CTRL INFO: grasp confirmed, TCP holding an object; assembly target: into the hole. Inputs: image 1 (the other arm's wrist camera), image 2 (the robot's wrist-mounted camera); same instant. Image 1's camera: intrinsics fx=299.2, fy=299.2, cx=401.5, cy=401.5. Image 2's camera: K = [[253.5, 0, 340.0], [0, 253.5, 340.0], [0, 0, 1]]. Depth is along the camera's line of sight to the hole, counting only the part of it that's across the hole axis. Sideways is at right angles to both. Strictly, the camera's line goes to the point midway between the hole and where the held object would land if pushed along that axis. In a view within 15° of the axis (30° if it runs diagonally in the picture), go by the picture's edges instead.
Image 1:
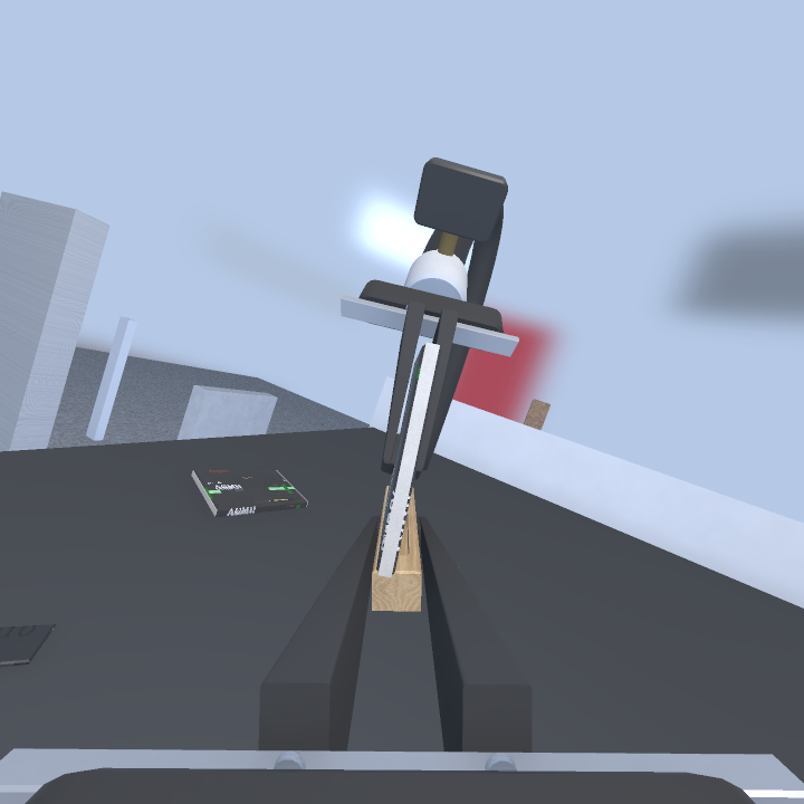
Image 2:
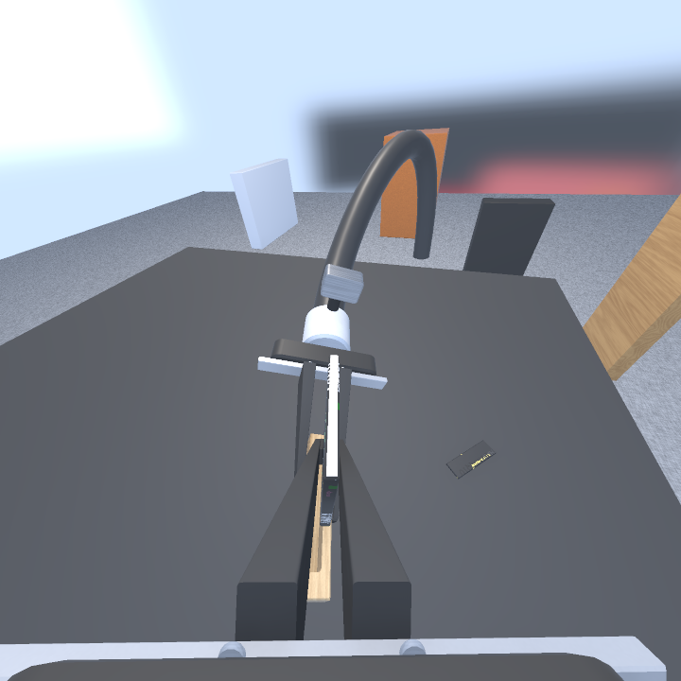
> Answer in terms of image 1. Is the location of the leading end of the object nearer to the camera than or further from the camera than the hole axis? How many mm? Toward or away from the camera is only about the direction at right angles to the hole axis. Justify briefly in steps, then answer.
Image 1: leading end at (389, 528), hole at (400, 516)
Image 2: leading end at (326, 467), hole at (317, 499)
Let g be the gap along the axis, d the offset away from image 1's camera, and s the offset to the right in image 1
s ≈ -5.5 mm
In image 1 it looks -5.4 mm out along the axis: 0.91 g + 0.41 d + 0.01 s = -5.4
In image 2 it looks 20.3 mm out along the axis: 0.33 g - 0.78 d - 0.53 s = 20.3
Solving: g = 3.5 mm, d = -20.8 mm
Answer: Nearer, 20.8 mm
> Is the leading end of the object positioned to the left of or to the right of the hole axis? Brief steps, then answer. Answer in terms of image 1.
Leading end at (389, 528), hole at (400, 516)
Gap along the axis ≈ 3.5 mm
Pushed straight in, it lands at (389, 535)
Its miss has a component of 10.6 px to the left
Scale that way ≈ 1.94 px/mm
Offset = 10.6 / 1.94 = 5.5 mm
Answer: Left
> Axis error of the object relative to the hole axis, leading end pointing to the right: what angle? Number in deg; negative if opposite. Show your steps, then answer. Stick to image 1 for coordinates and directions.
Leading end at (389, 528)
50 mm back along its center line: (410, 426)
If it were straight, that would be at (390, 424)
The difference has a component of 19.9 px to the right
At about 2.12 px/mm, that's 19.9 / 2.12 = 9.4 mm
Its back end leans asin(9.4 / 50) = 11° that way, so its leading end points to the left
Answer: -11
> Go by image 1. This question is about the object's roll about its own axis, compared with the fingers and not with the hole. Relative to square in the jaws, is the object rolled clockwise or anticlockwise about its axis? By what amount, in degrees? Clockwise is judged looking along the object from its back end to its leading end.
0°
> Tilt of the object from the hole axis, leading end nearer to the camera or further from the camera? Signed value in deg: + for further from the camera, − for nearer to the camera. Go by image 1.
-1
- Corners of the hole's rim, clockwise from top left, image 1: (394, 491), (407, 491), (409, 555), (388, 555)
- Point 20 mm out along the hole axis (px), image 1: (400, 480)
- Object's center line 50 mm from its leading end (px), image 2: (330, 435)
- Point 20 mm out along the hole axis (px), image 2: (324, 489)
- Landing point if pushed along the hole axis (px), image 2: (325, 469)
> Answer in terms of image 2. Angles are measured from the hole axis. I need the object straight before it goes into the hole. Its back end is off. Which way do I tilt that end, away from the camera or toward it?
Away from the camera.
